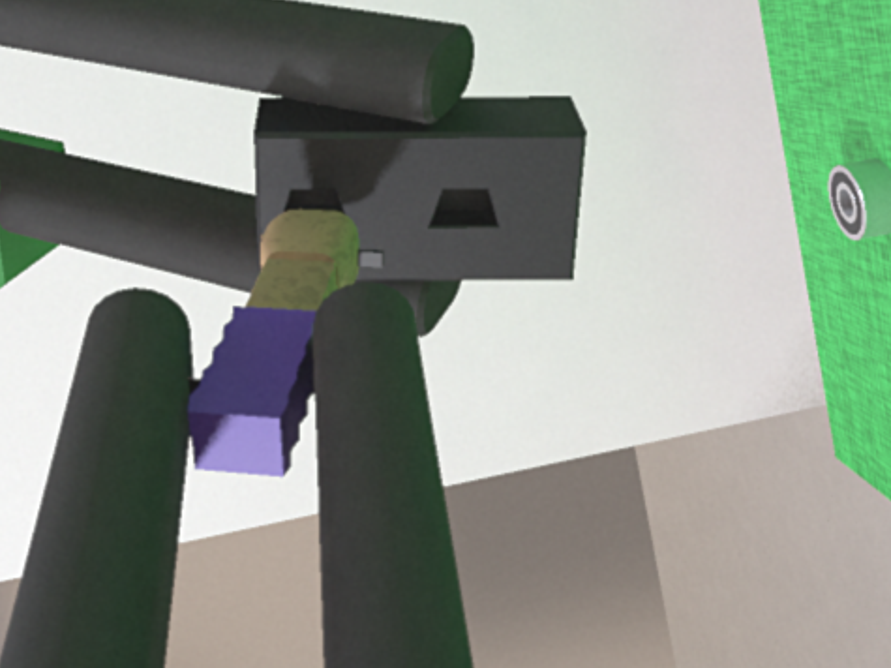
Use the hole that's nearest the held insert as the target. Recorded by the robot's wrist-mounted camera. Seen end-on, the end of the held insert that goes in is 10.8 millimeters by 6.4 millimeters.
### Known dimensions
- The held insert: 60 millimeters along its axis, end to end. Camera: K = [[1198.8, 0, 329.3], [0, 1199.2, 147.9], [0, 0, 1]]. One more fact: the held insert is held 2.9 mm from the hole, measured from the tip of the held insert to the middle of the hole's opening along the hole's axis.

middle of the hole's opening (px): (314, 208)
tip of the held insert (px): (325, 216)
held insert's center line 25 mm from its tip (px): (295, 294)
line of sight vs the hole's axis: 28°
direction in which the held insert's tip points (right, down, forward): [0.18, -0.41, 0.90]
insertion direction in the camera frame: [0.01, -0.42, 0.91]
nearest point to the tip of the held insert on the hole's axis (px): (313, 216)
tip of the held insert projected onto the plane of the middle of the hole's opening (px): (325, 208)

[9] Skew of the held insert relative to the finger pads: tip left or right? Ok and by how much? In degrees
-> 12° right

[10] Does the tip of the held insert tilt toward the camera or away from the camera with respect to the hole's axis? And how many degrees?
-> 0°

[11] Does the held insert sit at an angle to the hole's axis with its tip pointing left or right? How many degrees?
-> 10° right

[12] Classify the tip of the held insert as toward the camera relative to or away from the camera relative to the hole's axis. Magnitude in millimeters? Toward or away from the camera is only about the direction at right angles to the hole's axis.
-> 0.1 mm toward

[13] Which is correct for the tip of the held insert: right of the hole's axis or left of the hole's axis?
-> right

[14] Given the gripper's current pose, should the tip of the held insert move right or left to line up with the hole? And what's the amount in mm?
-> 2.0 mm left
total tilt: 10°
